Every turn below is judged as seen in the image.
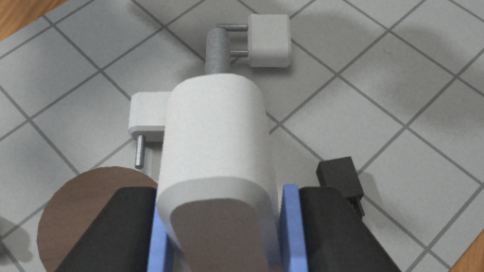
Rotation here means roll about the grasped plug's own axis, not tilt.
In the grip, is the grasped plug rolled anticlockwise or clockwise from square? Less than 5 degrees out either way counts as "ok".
Anticlockwise
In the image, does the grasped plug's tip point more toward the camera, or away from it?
Away
